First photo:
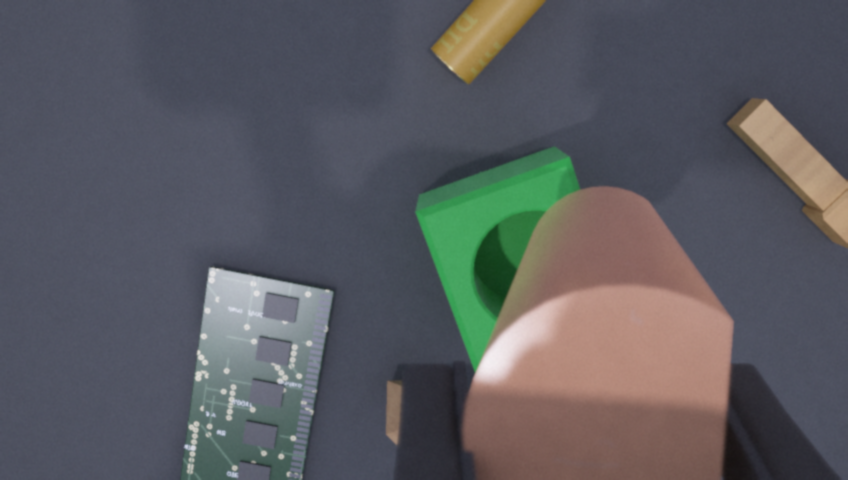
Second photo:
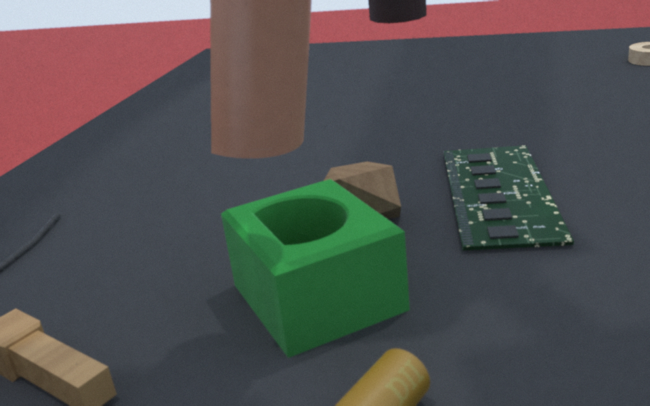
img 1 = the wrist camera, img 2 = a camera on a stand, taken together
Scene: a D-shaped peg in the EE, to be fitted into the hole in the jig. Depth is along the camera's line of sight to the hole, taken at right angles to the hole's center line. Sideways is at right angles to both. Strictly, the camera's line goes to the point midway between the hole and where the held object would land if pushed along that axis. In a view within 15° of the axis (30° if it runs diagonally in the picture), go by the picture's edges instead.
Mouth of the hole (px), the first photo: (535, 271)
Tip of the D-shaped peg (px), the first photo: (601, 259)
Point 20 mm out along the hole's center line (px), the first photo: (544, 293)
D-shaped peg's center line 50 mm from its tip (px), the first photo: (609, 321)
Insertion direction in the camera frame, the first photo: [0.03, -0.21, 0.98]
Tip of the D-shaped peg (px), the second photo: (246, 135)
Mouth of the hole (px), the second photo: (295, 218)
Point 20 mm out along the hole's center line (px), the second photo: (287, 158)
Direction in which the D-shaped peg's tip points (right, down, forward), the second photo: [-0.07, 0.89, 0.46]
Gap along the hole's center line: 32.9 mm
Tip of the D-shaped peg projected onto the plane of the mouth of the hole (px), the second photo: (264, 240)
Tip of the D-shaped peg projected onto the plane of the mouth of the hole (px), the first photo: (576, 228)
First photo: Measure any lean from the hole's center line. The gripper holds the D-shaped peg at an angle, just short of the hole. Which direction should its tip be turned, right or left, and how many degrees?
Left, 7 degrees
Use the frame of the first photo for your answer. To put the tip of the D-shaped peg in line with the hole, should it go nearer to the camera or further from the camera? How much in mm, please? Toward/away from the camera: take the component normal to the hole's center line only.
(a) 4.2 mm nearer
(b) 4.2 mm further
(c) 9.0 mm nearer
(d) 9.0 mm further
b
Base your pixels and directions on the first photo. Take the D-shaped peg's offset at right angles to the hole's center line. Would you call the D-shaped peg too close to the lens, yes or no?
Yes
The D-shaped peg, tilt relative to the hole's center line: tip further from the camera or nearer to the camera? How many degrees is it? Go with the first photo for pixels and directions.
Further, 8°
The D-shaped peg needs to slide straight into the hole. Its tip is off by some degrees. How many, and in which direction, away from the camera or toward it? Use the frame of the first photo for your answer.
8 degrees, away from the camera.
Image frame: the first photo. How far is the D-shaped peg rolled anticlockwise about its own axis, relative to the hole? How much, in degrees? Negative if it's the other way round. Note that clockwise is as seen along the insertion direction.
-20
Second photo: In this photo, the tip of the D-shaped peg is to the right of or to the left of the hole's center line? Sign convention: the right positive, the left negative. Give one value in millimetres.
-10.4
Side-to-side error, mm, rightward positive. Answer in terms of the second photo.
-10.4 mm
